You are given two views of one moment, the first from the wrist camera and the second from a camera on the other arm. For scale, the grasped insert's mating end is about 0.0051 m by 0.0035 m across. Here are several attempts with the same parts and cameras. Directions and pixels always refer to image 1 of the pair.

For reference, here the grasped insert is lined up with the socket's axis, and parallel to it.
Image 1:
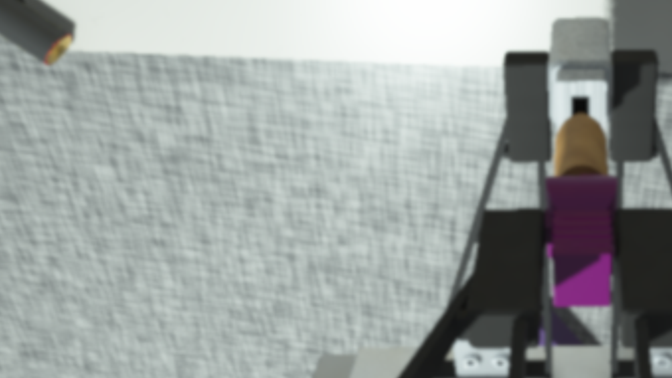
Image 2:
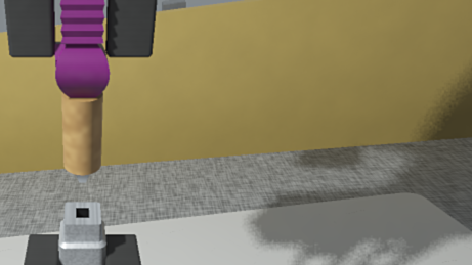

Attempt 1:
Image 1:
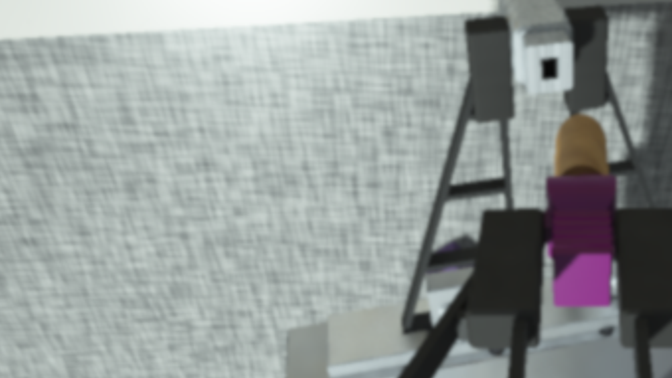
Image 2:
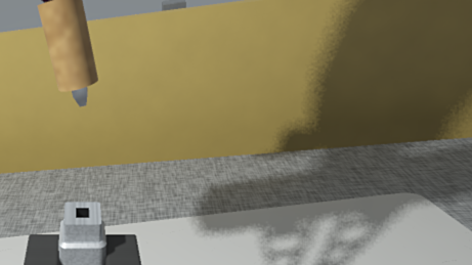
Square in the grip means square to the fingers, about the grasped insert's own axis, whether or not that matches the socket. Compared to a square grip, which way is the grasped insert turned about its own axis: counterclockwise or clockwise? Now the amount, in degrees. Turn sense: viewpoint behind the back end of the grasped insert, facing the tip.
0°
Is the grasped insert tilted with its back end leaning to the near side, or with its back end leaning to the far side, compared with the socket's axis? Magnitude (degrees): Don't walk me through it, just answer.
10° to the near side
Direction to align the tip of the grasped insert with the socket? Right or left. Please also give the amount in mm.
1 mm left
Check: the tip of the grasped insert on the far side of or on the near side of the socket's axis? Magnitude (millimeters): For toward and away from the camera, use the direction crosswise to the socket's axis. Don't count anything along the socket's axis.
2 mm to the near side
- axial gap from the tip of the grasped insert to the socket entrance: 28 mm

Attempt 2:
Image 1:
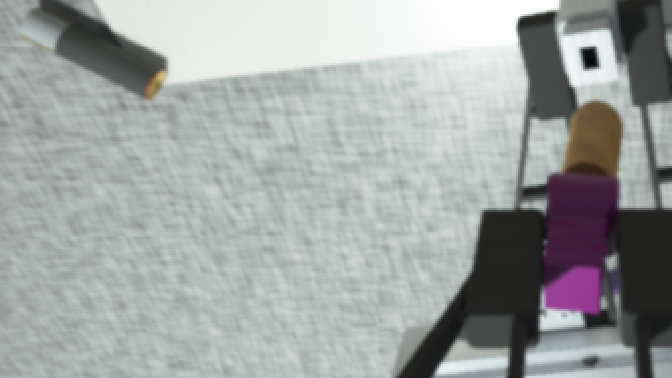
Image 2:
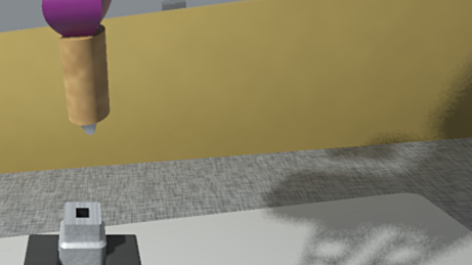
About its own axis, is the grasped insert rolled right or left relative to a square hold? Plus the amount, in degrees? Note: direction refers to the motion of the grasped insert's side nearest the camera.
1° right
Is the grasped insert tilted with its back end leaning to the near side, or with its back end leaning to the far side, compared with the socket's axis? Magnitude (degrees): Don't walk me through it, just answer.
6° to the far side
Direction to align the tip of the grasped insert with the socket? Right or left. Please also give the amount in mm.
2 mm left
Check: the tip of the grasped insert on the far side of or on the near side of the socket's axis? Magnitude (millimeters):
0 mm
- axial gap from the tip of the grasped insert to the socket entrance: 23 mm

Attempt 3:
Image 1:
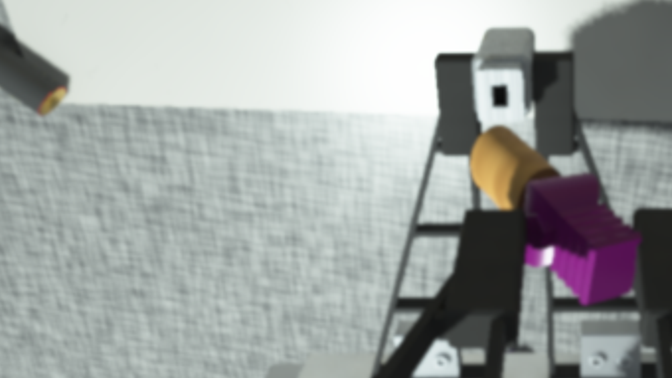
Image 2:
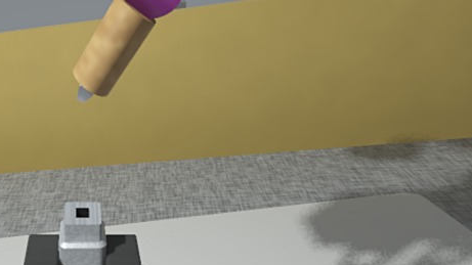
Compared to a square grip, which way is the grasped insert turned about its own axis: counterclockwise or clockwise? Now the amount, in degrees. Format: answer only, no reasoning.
9° clockwise
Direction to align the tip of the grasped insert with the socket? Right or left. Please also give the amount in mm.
1 mm right
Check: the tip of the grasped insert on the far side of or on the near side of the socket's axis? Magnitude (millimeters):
1 mm to the near side
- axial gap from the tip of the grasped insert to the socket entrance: 30 mm

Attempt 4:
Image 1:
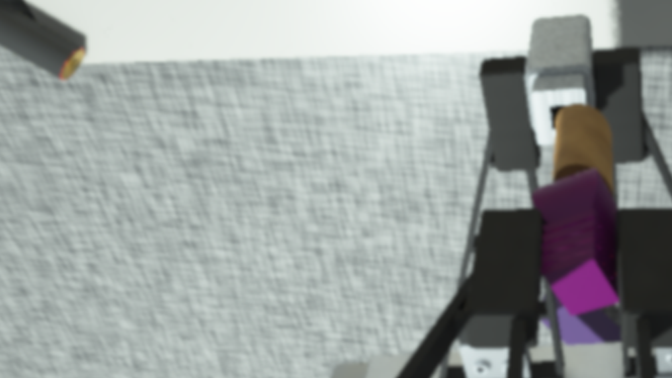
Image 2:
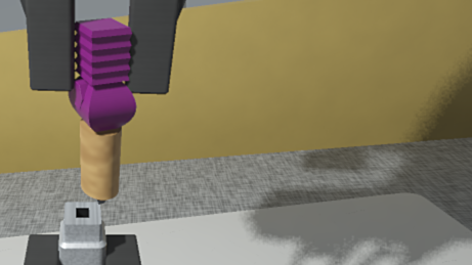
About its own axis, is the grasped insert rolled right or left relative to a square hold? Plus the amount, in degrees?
24° left
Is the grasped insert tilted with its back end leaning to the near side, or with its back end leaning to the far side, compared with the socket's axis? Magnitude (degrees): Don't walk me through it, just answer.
4° to the far side
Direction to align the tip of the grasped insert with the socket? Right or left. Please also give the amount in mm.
4 mm left
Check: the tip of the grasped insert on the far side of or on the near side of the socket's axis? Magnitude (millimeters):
2 mm to the near side
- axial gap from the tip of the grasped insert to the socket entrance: 3 mm

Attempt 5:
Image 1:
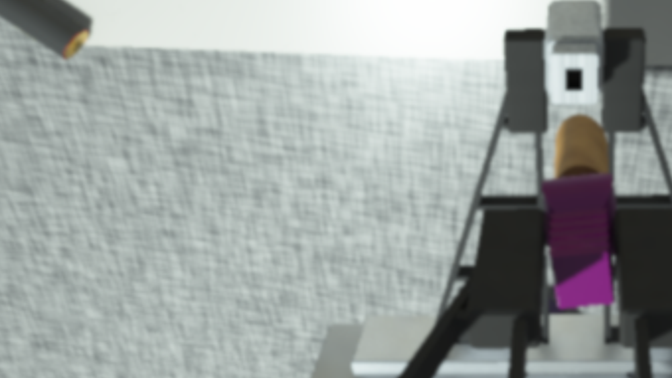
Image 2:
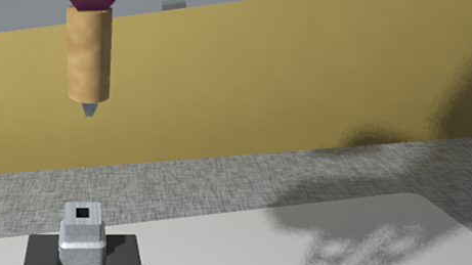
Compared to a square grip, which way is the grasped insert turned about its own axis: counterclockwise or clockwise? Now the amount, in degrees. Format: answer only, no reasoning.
7° counterclockwise
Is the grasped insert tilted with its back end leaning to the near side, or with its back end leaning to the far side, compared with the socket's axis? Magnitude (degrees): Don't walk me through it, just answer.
1° to the far side
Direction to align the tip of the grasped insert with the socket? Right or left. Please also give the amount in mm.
1 mm left
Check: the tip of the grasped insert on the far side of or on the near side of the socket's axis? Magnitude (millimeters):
1 mm to the near side
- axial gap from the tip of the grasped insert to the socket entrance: 27 mm
